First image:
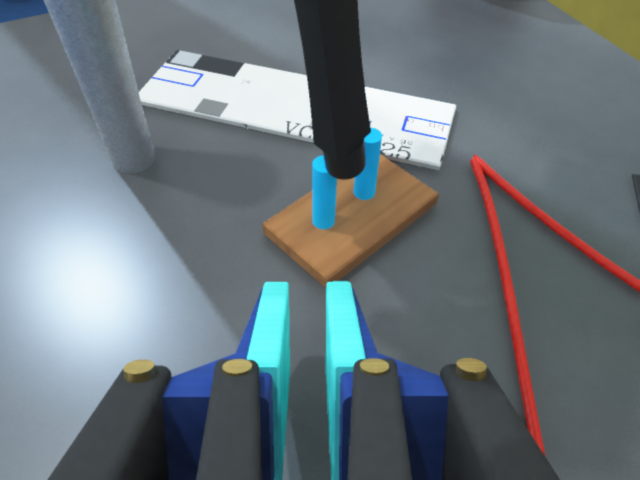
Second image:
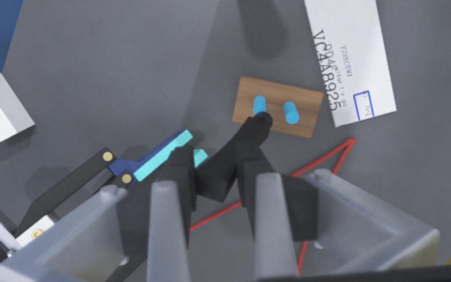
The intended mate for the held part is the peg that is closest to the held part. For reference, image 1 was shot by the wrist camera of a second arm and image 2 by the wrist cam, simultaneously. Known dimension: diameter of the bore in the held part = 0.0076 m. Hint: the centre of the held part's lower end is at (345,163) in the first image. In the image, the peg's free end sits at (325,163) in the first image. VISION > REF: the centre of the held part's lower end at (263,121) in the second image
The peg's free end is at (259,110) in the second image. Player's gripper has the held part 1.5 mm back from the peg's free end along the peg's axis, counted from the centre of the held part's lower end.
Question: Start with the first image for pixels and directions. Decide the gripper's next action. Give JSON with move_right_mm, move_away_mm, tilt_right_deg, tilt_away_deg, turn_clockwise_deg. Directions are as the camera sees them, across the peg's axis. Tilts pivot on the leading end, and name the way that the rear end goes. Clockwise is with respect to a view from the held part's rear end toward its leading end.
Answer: {"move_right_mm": -5.5, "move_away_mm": 1.2, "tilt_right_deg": 6, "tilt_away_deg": 12, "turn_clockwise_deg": 0}
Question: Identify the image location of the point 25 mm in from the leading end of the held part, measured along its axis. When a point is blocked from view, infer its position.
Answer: (337,99)
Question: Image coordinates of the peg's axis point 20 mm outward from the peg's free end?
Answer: (326,103)
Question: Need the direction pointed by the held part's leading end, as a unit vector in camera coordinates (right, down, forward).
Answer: [0.11, 0.47, 0.88]
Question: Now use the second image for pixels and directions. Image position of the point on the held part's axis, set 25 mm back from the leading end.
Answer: (251,135)
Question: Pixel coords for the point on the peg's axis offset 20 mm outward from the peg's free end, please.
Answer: (259,120)
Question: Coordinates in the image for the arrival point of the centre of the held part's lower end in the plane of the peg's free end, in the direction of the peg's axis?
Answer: (263,120)
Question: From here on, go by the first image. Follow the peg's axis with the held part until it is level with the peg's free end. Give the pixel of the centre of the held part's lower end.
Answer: (345,167)
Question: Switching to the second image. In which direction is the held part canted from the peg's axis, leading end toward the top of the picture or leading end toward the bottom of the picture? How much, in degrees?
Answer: Up, 1°
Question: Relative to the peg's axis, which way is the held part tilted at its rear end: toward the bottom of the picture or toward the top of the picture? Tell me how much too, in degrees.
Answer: Down, 1°
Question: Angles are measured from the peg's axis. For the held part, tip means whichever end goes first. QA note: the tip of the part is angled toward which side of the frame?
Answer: Right
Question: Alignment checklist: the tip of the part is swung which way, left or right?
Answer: right
